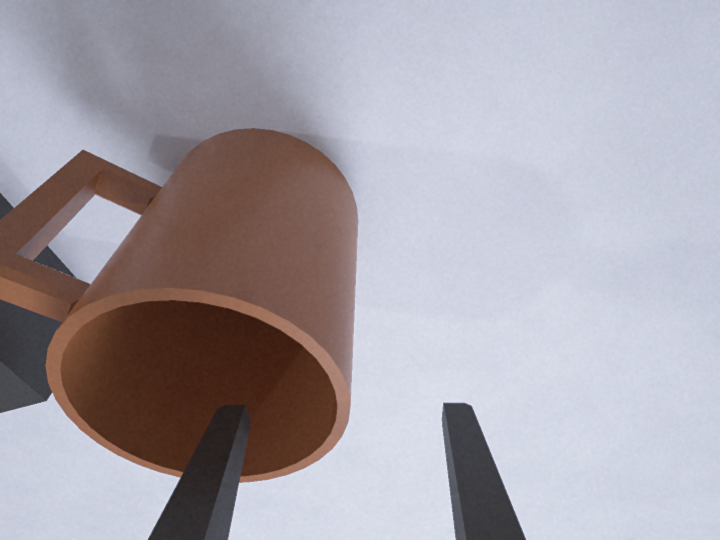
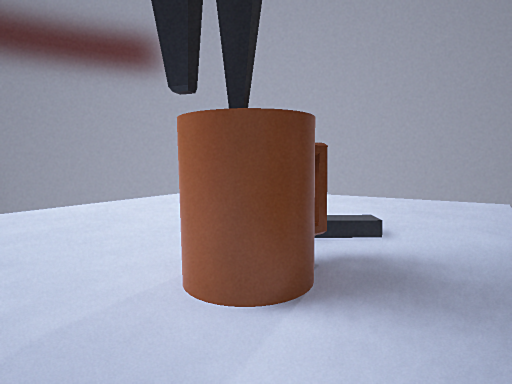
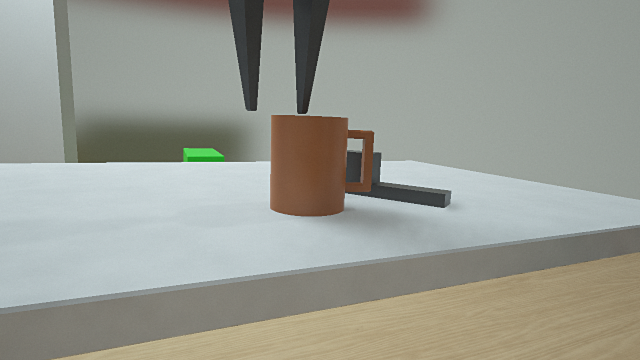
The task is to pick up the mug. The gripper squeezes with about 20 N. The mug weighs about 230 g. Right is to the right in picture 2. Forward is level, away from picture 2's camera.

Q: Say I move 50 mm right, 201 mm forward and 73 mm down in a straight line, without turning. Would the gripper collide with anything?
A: Yes.
